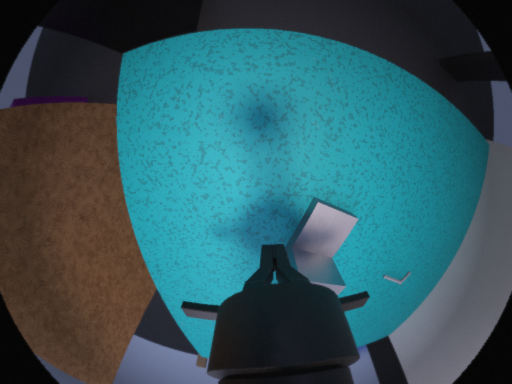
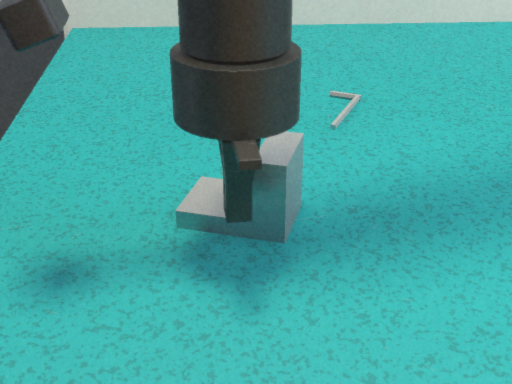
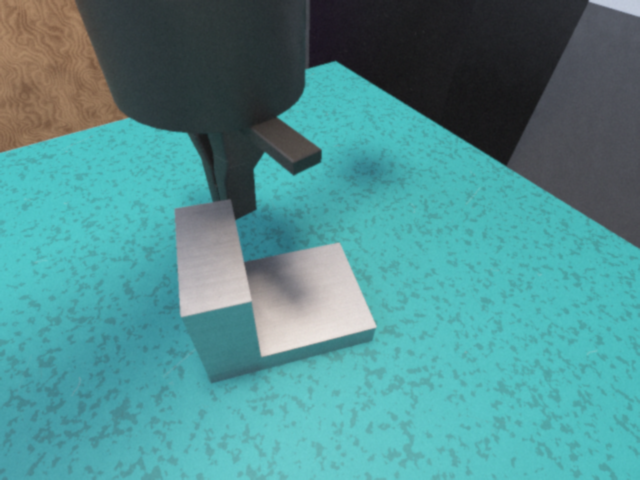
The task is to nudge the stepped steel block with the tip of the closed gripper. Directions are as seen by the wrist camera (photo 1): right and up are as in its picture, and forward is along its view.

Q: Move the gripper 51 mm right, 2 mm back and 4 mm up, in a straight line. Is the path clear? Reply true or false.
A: true
